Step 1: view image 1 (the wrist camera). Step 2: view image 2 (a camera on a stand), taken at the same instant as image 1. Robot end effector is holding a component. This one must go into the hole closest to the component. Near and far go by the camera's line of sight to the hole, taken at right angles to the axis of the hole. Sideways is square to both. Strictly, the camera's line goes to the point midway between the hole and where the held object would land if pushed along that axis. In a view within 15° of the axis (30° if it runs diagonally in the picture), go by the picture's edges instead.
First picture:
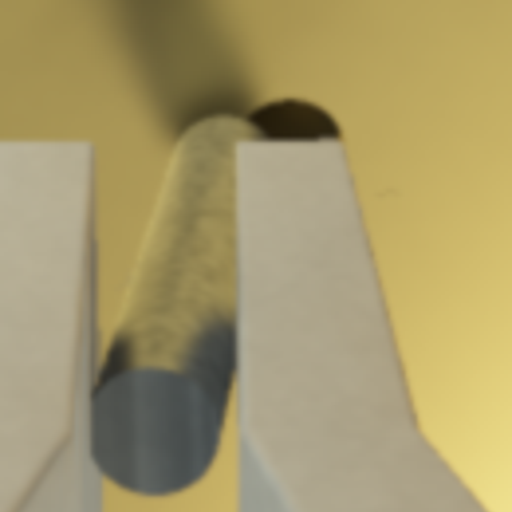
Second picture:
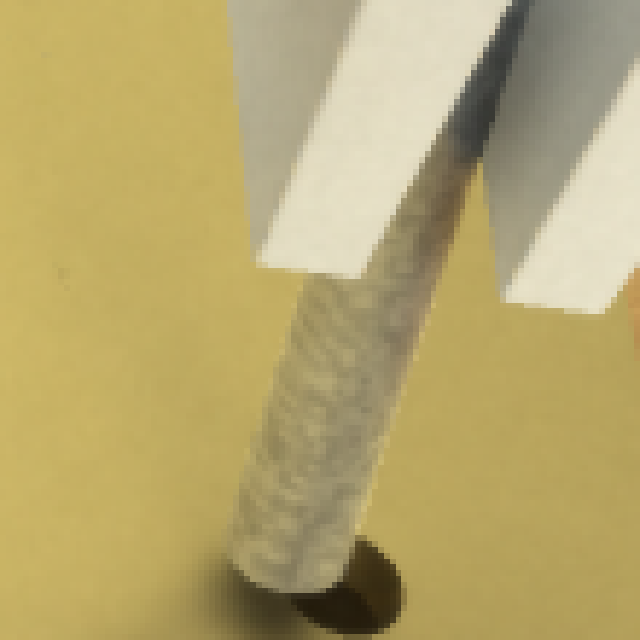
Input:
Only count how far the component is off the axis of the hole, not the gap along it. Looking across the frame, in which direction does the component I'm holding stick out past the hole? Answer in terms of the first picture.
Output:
To the left.
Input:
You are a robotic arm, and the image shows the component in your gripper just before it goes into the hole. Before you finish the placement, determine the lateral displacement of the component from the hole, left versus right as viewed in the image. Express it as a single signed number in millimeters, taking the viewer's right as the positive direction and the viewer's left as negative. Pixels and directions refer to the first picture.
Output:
-3.6 mm
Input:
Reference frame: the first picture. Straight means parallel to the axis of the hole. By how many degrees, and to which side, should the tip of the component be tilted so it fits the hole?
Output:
4.8° to the left
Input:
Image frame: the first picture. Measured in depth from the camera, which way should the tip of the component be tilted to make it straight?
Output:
Toward the camera
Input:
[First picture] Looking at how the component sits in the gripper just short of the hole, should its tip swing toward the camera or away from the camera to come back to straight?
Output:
Its tip should swing 9.0° toward the camera.
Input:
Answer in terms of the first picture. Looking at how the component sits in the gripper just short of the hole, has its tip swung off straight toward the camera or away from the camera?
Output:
Its tip has swung 9.0° away from the camera.
